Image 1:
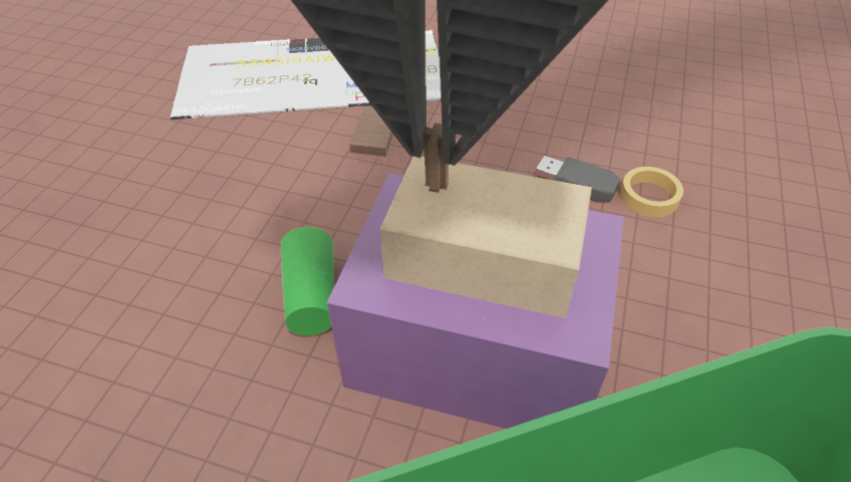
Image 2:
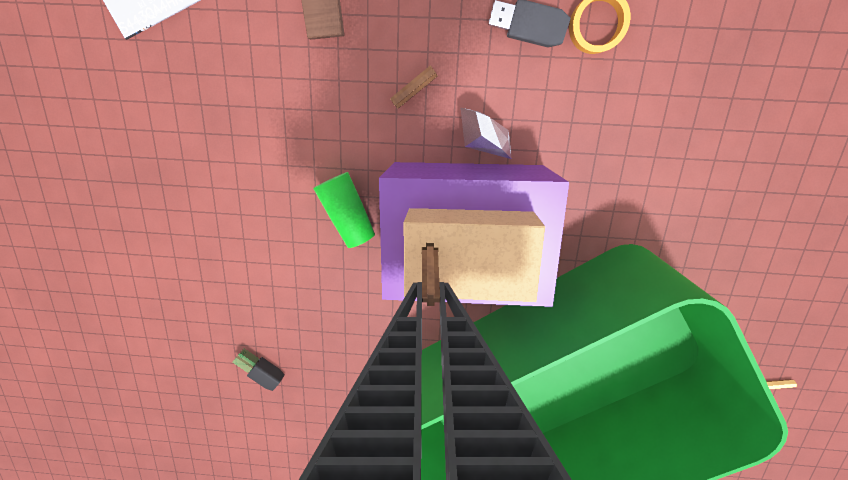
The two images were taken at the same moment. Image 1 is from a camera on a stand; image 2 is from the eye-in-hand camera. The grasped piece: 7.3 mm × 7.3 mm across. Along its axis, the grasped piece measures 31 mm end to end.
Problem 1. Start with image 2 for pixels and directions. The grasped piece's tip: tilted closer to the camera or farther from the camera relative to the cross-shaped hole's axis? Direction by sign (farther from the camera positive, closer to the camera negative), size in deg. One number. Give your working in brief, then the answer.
If it were straight, the grasped piece would be seen about 21° from end-on
It's seen about 40° from end-on
Its back end leans 40 - 21 = 19° farther from the camera, so its tip points closer to the camera
Final answer: -19
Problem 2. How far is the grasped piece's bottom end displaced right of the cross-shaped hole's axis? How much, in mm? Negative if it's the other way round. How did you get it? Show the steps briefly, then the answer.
Tip at (430, 251), cross-shaped hole at (429, 250)
Gap along the axis ≈ 1.2 mm
Pushed straight in, it lands at (430, 250)
Its miss has a component of 0.4 px right
Scale that way ≈ 2.14 px/mm
Offset = 0.4 / 2.14 = 0.2 mm
Final answer: 0.2
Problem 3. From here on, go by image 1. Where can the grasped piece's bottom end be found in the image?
(437, 181)
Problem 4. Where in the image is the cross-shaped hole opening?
(436, 184)
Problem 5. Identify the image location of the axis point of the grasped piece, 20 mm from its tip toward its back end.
(436, 151)
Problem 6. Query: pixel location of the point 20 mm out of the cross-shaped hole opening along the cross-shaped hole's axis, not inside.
(437, 138)
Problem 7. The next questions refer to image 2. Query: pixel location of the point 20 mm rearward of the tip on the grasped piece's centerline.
(430, 281)
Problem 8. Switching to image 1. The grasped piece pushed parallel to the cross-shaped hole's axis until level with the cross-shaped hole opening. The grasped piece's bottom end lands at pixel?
(436, 184)
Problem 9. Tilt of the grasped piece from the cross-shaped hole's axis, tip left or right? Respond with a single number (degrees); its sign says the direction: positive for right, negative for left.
1
